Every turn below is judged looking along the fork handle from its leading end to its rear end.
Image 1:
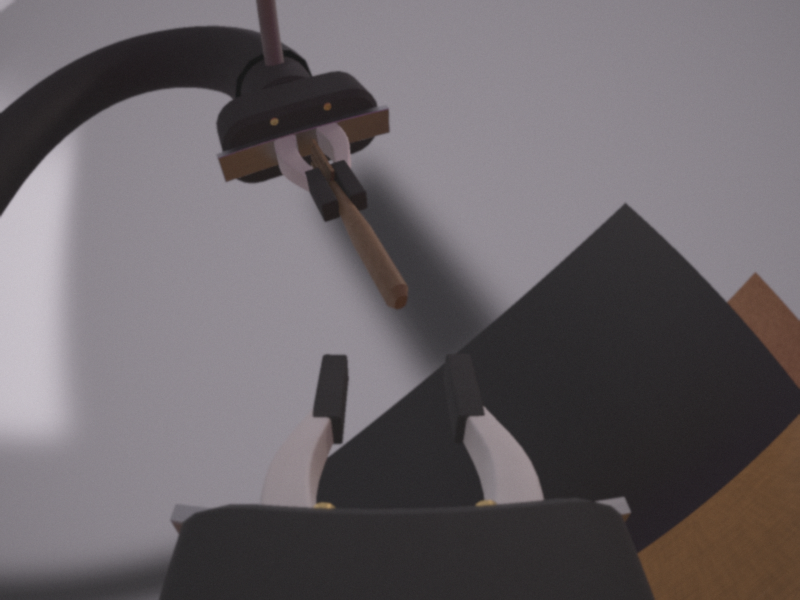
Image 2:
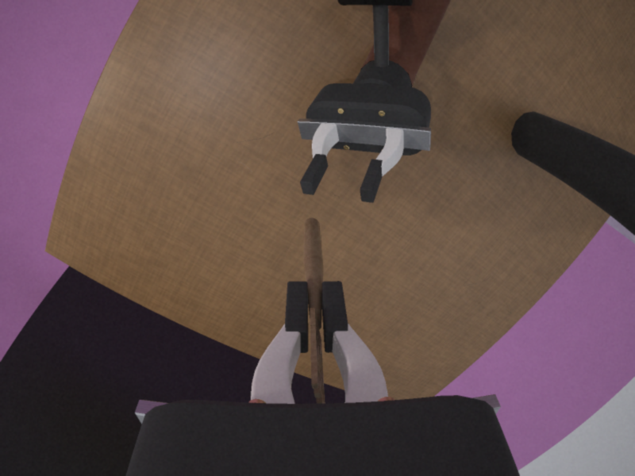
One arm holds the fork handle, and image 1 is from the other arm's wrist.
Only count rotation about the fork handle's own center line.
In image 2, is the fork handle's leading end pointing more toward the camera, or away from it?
Away
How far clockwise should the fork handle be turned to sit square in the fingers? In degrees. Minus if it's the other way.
-9.4
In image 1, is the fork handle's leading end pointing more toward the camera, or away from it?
Toward
